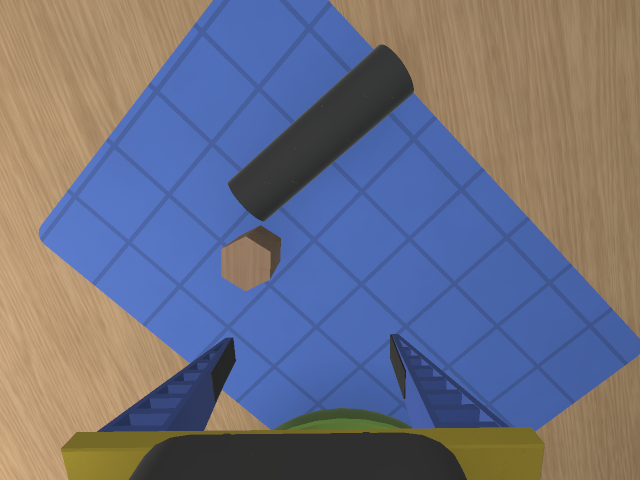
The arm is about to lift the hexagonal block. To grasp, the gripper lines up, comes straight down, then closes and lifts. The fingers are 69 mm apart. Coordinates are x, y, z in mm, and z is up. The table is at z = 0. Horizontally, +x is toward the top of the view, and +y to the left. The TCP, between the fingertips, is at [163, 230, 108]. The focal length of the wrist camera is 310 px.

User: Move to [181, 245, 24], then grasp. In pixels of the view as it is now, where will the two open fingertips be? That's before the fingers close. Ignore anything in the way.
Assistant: [247, 260] and [345, 257]

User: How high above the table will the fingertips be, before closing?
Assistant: 24 mm

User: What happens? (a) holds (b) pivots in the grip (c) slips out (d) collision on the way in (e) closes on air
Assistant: d
